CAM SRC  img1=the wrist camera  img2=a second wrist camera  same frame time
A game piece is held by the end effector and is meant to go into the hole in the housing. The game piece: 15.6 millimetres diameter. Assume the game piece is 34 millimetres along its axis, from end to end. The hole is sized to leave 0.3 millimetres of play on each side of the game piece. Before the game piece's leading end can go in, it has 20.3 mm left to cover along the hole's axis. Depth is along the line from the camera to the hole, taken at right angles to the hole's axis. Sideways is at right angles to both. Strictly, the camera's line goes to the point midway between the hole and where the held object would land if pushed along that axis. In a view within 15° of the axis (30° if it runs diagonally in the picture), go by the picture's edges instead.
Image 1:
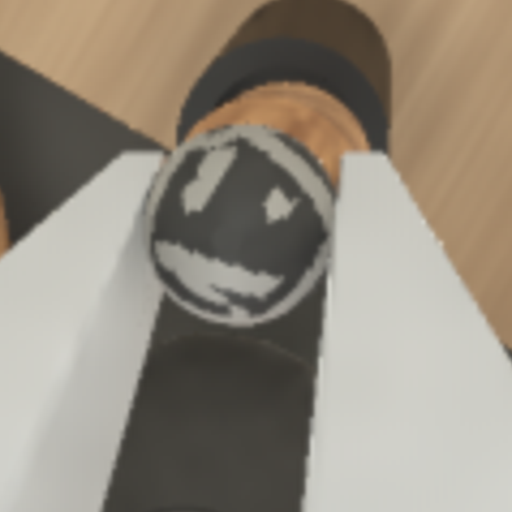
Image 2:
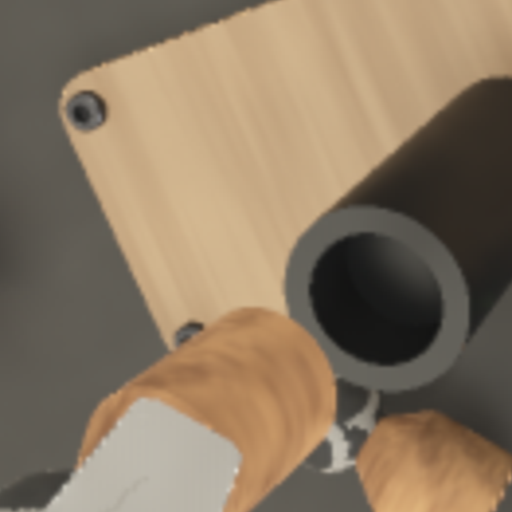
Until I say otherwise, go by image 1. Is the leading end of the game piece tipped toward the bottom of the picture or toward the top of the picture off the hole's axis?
down
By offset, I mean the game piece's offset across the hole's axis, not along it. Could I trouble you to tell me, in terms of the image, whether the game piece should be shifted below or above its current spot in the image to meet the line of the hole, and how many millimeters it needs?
Below, 2.2 mm
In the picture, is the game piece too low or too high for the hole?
It's too high in the picture.
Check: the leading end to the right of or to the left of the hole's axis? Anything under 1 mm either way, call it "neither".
right
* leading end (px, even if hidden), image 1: [285, 169]
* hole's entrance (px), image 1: [282, 143]
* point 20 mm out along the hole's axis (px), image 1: [264, 192]
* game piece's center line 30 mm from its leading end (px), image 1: [236, 229]
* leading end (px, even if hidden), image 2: [269, 380]
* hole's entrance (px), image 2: [375, 299]
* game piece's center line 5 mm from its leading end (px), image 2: [234, 409]
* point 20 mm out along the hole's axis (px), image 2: [278, 406]
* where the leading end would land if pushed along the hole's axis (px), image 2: [369, 275]
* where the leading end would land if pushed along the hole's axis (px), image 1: [301, 122]
